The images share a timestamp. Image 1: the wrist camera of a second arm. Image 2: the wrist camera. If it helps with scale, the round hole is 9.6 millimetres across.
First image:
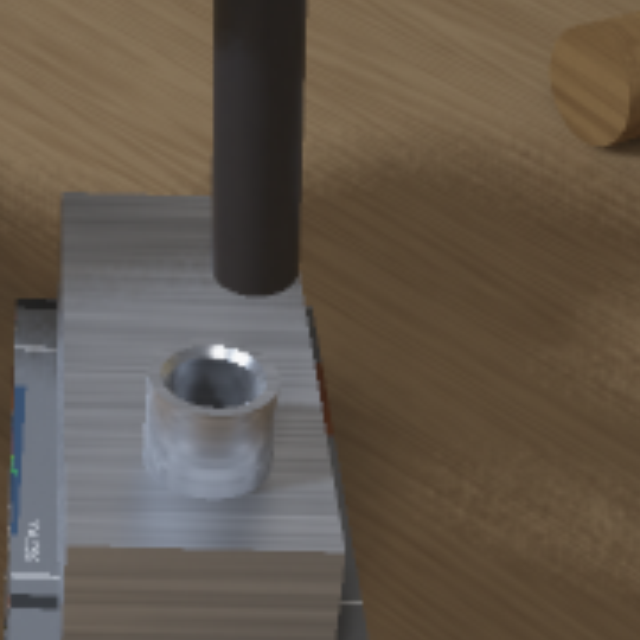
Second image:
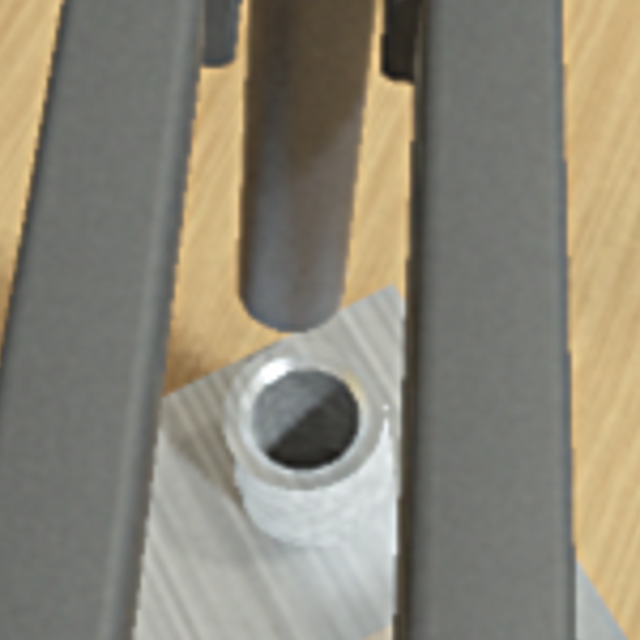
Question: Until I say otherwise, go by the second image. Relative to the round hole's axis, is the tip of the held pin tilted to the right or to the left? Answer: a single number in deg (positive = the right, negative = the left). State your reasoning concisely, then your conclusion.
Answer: Tip at (290, 284)
30 mm back along its center line: (307, 67)
If it were straight, that would be at (250, 65)
The difference has a component of 55.8 px to the right
At about 14.0 px/mm, that's 55.8 / 14.0 = 4.0 mm
Its rear end leans asin(4.0 / 30) = 8° that way, so its tip points to the left
=> -8
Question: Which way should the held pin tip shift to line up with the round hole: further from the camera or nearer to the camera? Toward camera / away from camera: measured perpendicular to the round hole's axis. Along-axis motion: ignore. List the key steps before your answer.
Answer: The second image: tip at (290, 284), round hole at (303, 414)
The first image: tip at (255, 268), round hole at (213, 376)
Let g be the gap along the axis, d the offset away from the second image's camera, and s the offset to the right in the second image
s ≈ 0.9 mm
In the second image it looks 10.2 mm out along the axis: 0.47 g + 0.88 d = 10.2
In the first image it looks 11.3 mm out along the axis: 0.82 g - 0.11 d - 0.56 s = 11.3
Solving: g = 14.9 mm, d = 3.6 mm
=> nearer
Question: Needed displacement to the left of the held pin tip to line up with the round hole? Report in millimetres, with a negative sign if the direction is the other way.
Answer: 0.9
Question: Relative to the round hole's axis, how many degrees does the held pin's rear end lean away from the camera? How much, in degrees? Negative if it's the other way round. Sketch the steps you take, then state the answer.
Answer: Tip at (290, 284)
30 mm back along its center line: (307, 67)
If it were straight, that would be at (250, 65)
The difference has a component of 10.3 px nearer to the camera
At about 11.24 px/mm, that's 10.3 / 11.24 = 0.9 mm
Its rear end leans asin(0.9 / 30) = 2° that way, so its tip points further from the camera
=> -2
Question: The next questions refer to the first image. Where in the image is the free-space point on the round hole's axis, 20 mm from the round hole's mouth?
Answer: (226, 215)
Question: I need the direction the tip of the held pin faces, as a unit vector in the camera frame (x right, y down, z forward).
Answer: [0.03, 0.82, 0.57]
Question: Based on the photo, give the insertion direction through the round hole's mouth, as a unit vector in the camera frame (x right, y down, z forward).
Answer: [-0.04, 0.88, 0.46]
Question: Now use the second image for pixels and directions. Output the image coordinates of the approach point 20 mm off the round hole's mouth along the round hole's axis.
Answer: (280, 292)
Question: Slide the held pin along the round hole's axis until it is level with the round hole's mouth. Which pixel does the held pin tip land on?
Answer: (307, 374)
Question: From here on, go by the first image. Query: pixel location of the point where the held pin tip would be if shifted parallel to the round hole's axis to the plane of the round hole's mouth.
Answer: (245, 388)
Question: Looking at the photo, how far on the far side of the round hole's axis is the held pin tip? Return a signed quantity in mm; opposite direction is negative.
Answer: -1.6
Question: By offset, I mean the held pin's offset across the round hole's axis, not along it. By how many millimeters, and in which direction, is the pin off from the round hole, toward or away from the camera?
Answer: 1.6 mm toward the camera
